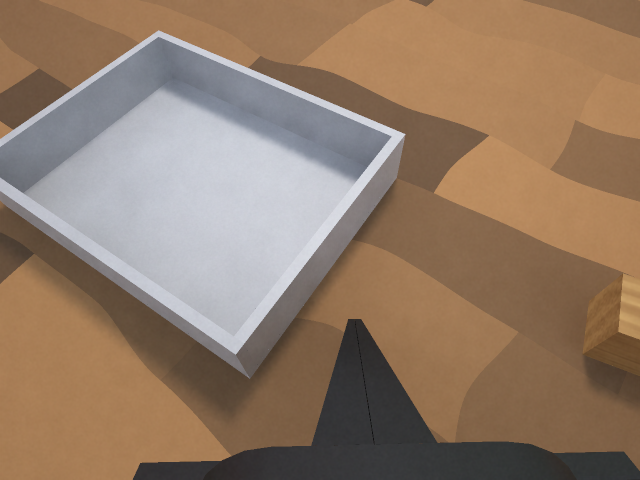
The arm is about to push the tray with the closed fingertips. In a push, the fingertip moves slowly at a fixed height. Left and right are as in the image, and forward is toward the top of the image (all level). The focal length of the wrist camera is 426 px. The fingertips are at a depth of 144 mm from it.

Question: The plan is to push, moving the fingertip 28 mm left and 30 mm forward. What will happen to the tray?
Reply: It slides along with almost no turn.

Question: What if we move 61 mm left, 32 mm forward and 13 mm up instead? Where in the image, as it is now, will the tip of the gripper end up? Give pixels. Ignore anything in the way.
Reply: (181, 225)

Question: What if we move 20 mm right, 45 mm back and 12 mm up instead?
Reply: (440, 473)

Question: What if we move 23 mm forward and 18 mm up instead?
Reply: (354, 239)
